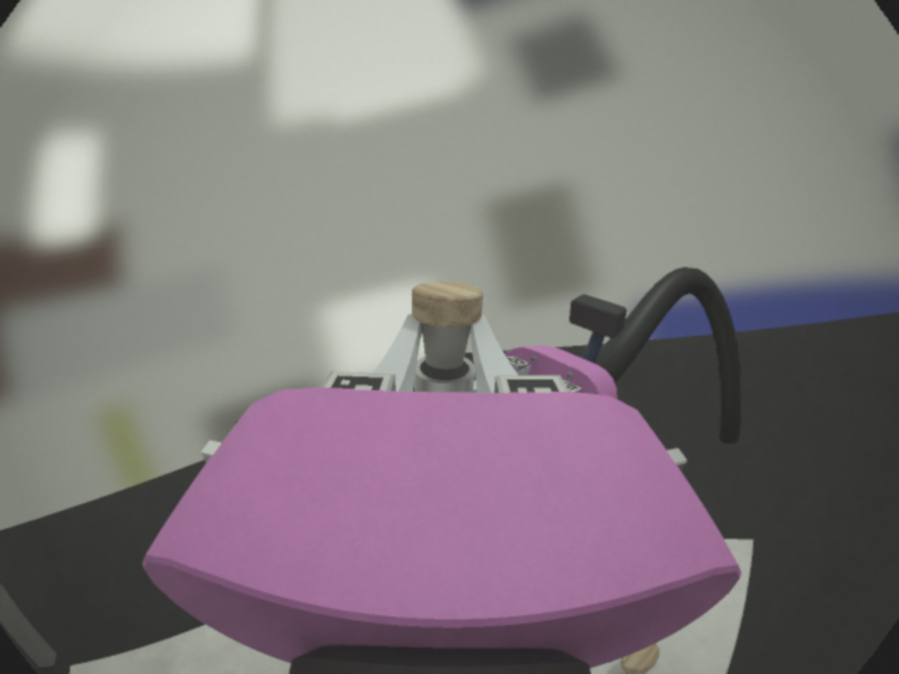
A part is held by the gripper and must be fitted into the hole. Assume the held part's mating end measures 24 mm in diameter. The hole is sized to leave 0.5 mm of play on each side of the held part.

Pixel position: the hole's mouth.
[444, 367]
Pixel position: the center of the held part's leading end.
[444, 360]
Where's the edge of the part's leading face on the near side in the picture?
[444, 369]
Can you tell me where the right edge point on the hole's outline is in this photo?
[469, 367]
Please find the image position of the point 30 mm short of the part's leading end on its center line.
[446, 302]
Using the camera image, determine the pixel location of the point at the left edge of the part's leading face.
[425, 359]
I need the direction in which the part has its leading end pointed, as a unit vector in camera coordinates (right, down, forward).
[-0.04, 0.94, 0.33]
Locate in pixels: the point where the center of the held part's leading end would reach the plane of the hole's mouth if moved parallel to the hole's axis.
[444, 364]
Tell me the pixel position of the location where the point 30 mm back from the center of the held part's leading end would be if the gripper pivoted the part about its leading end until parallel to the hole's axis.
[445, 304]
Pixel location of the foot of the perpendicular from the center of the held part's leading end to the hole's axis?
[444, 363]
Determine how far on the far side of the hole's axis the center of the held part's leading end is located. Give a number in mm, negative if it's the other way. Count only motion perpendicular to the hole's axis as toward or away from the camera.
3.1
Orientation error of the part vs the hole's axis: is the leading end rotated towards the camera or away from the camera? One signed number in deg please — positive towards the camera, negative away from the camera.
4
